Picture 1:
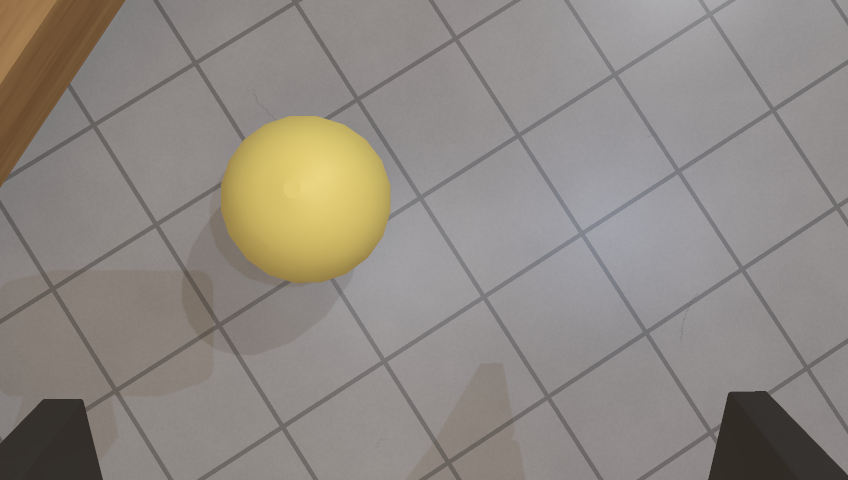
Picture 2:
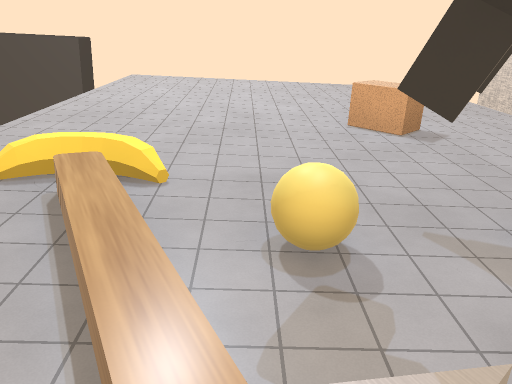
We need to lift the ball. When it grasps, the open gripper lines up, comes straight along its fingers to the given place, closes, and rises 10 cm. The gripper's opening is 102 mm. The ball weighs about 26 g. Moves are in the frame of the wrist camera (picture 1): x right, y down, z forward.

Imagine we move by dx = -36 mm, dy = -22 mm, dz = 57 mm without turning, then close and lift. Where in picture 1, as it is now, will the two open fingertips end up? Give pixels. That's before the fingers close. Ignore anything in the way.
(76, 291) and (474, 289)

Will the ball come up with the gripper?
No
